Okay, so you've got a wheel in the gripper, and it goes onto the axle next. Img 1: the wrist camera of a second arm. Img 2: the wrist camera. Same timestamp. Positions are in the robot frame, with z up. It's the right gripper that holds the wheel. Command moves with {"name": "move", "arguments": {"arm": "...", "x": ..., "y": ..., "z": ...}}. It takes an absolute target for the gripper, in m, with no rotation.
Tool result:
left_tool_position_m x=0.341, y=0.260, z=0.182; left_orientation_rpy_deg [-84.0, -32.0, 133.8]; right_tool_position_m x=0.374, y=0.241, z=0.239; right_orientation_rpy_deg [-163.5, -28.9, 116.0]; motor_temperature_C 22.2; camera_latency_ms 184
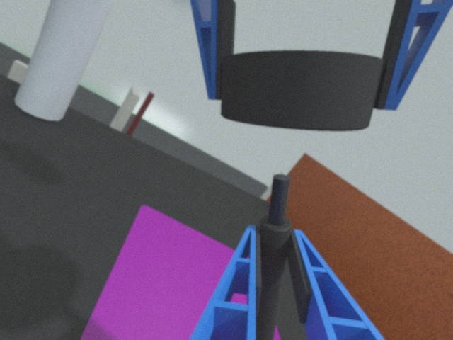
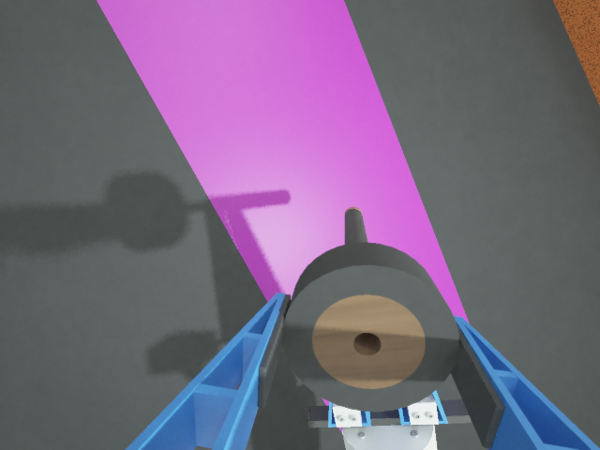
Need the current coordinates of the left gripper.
x=0.341, y=0.260, z=0.182
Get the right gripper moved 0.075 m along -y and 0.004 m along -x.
{"name": "move", "arguments": {"arm": "right", "x": 0.370, "y": 0.166, "z": 0.239}}
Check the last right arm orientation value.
[-163.5, -28.9, 116.0]
